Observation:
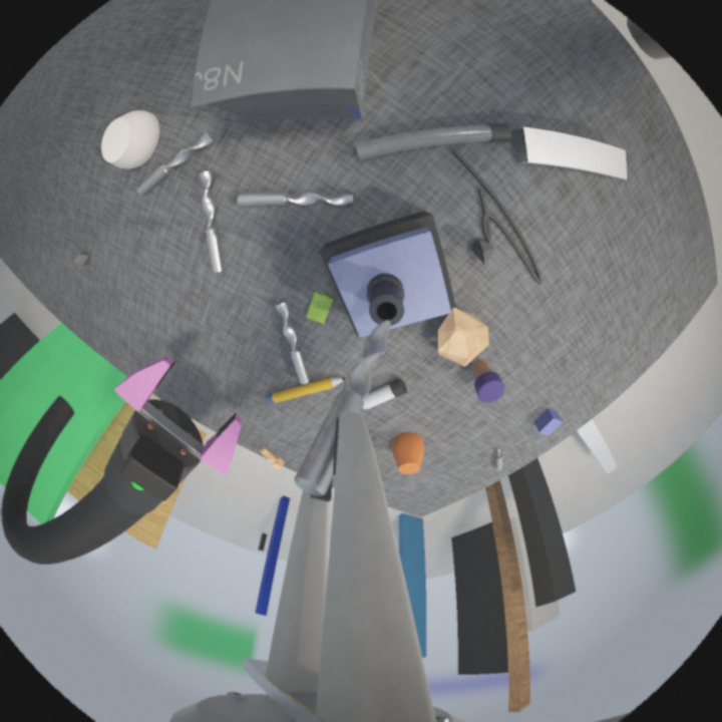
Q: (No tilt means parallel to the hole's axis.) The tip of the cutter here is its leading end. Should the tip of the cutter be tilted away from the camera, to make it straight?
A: Yes
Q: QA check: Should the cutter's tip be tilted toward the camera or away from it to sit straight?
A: The tip should be tilted 5° away from the camera.
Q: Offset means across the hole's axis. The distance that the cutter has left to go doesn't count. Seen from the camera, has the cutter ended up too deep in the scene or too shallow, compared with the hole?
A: Too deep
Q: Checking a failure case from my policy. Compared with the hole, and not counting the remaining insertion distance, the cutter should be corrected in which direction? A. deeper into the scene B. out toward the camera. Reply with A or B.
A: B
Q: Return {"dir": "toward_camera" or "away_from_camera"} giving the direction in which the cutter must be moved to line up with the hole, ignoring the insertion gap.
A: {"dir": "toward_camera"}
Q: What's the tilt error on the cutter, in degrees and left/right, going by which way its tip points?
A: 16° right
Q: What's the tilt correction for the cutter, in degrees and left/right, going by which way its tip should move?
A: 16° left
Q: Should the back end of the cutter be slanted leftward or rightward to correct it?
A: It should be slanted rightward.
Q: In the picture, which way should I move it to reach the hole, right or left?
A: right
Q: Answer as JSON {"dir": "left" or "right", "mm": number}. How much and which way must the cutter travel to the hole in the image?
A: {"dir": "right", "mm": 1.5}
